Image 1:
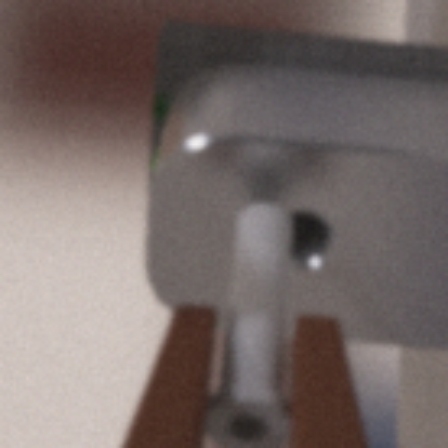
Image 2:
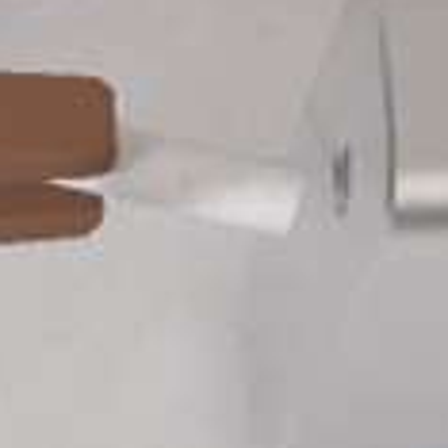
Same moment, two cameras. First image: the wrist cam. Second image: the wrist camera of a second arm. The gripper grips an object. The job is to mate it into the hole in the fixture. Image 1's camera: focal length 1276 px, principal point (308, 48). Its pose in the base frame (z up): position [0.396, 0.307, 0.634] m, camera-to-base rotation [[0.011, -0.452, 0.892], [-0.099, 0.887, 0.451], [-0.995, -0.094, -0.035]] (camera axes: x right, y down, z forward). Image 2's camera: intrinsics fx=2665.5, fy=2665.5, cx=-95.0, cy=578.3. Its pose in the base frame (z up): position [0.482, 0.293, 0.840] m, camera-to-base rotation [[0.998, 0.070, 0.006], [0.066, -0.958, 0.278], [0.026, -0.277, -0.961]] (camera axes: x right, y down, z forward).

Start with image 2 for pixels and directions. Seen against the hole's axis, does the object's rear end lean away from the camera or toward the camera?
Away
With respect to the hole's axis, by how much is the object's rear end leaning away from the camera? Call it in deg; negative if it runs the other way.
+6
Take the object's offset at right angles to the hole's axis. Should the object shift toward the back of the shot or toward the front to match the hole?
Toward the back
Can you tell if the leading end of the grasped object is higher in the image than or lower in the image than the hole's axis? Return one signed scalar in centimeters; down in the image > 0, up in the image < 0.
+0.23
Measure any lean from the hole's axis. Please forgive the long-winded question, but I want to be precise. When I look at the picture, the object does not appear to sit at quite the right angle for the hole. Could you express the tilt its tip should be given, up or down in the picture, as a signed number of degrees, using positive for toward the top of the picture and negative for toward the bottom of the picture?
+14°
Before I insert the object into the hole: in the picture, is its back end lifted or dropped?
Lifted
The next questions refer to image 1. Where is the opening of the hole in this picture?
(303, 240)
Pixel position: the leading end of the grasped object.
(265, 223)
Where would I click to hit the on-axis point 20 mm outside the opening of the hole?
(302, 337)
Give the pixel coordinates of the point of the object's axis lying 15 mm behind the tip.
(256, 326)
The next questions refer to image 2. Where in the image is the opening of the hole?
(341, 173)
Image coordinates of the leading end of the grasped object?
(294, 202)
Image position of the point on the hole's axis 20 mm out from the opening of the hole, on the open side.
(113, 178)
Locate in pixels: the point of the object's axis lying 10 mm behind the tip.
(179, 175)
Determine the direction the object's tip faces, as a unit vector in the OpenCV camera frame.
[0.97, 0.24, -0.04]
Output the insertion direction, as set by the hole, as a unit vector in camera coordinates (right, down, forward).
[1.00, -0.03, 0.03]
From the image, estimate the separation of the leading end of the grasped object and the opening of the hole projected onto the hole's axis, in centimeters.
0.53
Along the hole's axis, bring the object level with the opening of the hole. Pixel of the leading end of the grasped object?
(356, 201)
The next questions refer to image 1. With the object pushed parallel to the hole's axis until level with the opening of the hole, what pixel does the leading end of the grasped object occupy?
(266, 201)
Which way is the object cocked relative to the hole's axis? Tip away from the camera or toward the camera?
Toward
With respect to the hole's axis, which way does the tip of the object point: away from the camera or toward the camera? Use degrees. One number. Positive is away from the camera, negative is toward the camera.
-16
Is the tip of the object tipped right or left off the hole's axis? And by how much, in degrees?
1° right
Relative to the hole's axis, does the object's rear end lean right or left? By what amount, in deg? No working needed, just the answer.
1° left
